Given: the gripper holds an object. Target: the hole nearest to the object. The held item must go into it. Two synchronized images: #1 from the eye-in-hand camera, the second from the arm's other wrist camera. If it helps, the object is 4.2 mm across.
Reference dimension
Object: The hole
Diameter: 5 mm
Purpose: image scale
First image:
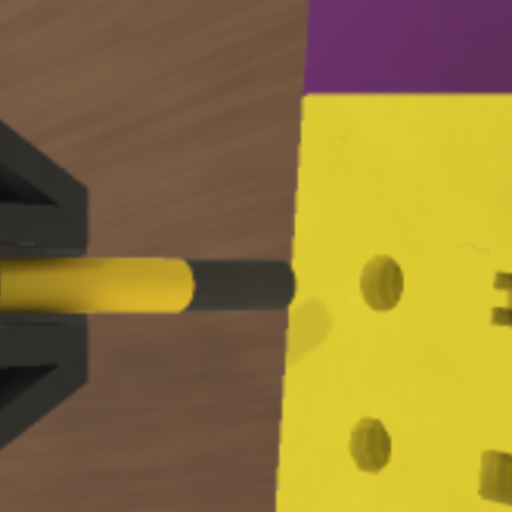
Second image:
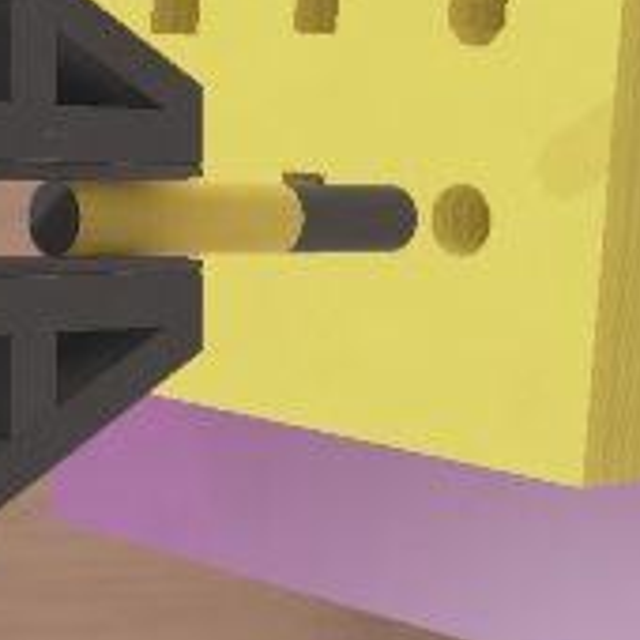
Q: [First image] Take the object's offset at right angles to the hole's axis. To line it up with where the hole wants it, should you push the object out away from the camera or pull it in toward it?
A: Pull in

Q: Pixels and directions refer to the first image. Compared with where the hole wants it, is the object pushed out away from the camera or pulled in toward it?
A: Pushed out

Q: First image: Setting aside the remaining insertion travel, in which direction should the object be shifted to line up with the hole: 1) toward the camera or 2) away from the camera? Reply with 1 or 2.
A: 1
